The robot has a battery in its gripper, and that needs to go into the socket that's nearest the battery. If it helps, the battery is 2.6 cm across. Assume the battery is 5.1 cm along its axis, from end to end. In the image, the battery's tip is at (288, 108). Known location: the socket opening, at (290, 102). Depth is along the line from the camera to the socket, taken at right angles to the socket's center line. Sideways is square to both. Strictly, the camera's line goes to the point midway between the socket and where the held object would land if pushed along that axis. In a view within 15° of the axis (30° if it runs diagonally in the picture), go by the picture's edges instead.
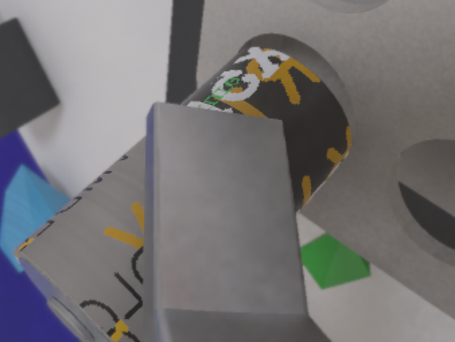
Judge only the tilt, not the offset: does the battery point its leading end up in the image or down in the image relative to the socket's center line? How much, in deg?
6° up

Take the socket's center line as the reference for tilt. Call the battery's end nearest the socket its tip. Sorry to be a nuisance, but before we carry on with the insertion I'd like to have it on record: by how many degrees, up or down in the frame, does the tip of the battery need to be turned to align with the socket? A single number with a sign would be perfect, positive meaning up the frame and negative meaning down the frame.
-6°

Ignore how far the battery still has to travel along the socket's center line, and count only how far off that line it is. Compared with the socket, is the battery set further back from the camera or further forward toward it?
Further forward

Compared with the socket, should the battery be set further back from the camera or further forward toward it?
Further back

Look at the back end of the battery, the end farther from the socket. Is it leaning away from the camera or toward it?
Away
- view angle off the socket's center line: 49°
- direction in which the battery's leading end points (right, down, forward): [0.67, -0.54, 0.51]
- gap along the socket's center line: 2.2 mm
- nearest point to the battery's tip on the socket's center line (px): (283, 108)
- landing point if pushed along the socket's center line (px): (296, 102)
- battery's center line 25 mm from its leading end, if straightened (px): (189, 187)
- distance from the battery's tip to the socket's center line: 1.3 mm
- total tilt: 10°
